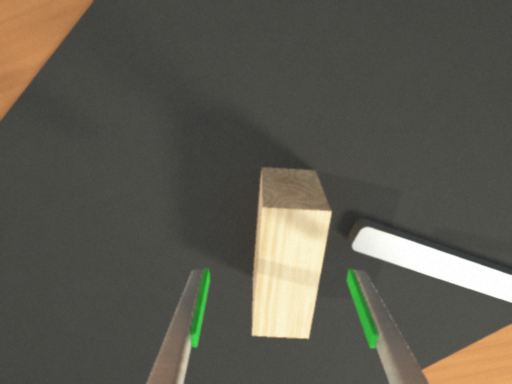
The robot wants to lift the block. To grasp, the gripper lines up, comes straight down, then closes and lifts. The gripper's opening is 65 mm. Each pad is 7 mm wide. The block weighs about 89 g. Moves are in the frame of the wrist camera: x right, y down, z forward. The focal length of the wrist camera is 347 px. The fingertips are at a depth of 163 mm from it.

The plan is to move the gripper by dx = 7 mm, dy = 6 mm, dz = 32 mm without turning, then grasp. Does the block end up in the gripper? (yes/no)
yes
